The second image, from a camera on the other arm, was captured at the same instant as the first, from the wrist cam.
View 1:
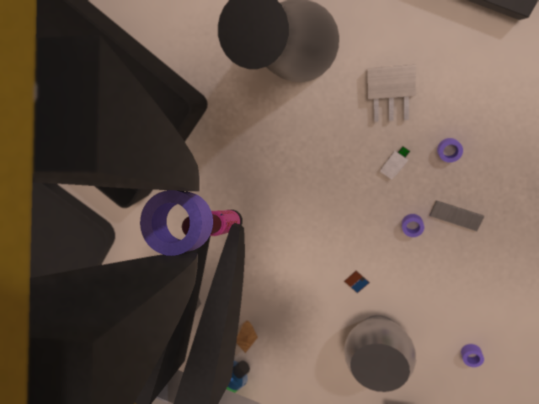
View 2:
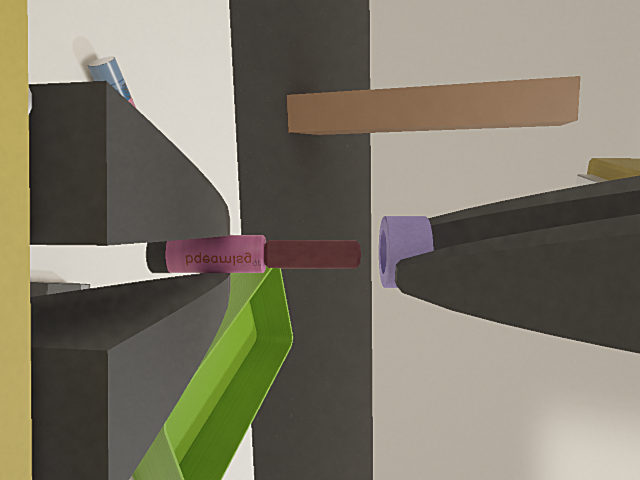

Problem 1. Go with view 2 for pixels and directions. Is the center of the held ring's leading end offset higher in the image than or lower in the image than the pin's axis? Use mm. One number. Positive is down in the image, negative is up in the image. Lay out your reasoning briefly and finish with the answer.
Leading end at (383, 251), pin at (359, 254)
Gap along the axis ≈ 6.3 mm
Pushed straight on, it lands at (359, 251)
Its miss has a component of 2.6 px up in the image
Scale that way ≈ 3.88 px/mm
Offset = 2.6 / 3.88 = 0.7 mm
=> -0.7
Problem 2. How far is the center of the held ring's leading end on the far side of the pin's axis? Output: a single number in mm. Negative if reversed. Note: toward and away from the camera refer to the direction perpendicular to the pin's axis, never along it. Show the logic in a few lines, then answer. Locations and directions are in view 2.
View 2: leading end at (383, 251), pin at (359, 254)
View 1: leading end at (184, 221), pin at (191, 226)
Let g be the gap along the axis, d the offset away from view 2's camera, and s the offset downward in view 2
s ≈ -0.7 mm
In view 2 it looks 6.1 mm out along the axis: 1.0 g - 0.09 d = 6.1
In view 1 it looks -2.0 mm across the axis (down is positive): -0.87 d + 0.49 s = -2.0
Solving: g = 6.3 mm, d = 1.9 mm
=> 1.9
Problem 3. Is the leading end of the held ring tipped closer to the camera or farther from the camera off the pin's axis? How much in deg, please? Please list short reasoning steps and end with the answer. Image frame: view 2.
Leading end at (383, 251)
10 mm back along its center line: (421, 252)
If it were straight, that would be at (421, 252)
The difference has a component of 0.0 px farther from the camera
At about 0.84 px/mm, that's 0.0 / 0.84 = 0.0 mm
Its tail end leans asin(0.0 / 10) = 0° that way
=> 0°
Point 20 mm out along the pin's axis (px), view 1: (166, 230)
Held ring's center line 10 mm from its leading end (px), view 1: (171, 222)
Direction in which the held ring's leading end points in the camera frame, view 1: [0.16, 0.01, 0.99]
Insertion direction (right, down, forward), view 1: [0.16, 0.01, 0.99]
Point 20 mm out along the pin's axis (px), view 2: (437, 254)
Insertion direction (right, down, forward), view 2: [-1.00, 0.00, -0.01]
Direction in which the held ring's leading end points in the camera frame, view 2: [-1.00, 0.00, -0.02]
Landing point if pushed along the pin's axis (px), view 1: (191, 220)
